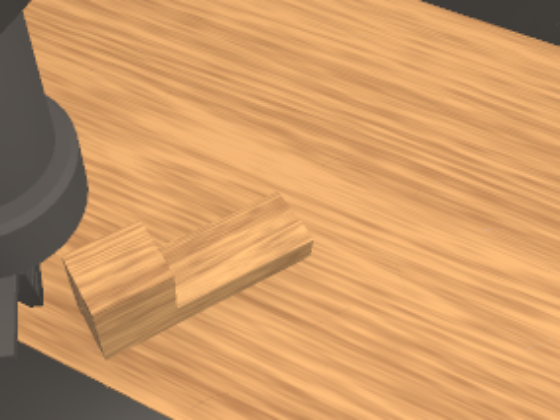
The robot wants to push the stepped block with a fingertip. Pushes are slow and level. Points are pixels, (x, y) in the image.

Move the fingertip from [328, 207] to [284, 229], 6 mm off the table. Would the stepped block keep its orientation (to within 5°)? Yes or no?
Yes
